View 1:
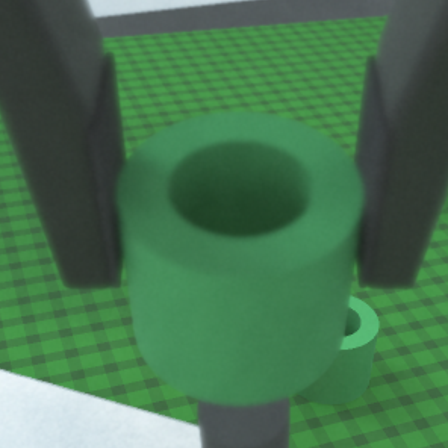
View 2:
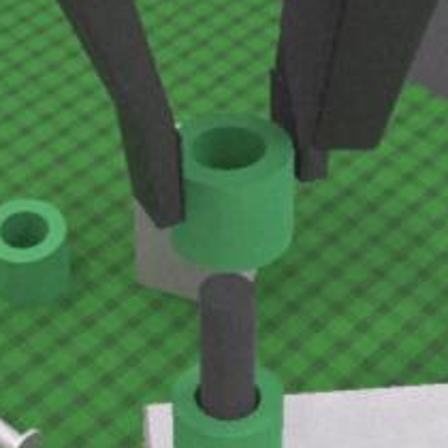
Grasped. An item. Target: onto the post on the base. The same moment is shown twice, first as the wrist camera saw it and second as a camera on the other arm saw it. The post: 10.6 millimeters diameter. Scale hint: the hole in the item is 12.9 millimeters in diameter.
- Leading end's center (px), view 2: (230, 233)
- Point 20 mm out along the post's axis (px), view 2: (226, 201)
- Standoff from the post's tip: 14.1 mm
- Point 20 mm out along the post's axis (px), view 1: (238, 292)
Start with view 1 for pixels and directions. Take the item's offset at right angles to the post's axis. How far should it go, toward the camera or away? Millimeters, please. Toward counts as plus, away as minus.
+1.5 mm
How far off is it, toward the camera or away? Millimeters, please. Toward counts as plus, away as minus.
-1.5 mm
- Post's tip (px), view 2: (227, 291)
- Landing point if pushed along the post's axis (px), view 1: (243, 396)
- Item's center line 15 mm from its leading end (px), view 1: (240, 213)
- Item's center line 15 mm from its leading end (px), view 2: (228, 163)
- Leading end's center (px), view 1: (240, 319)
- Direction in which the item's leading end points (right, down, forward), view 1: [-0.04, 0.69, 0.72]
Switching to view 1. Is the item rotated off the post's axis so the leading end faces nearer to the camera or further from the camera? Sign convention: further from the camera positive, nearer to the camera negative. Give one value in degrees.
0
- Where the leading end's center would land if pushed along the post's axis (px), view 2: (230, 295)
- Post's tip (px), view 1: (243, 407)
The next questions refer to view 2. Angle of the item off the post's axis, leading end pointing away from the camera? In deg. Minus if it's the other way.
1
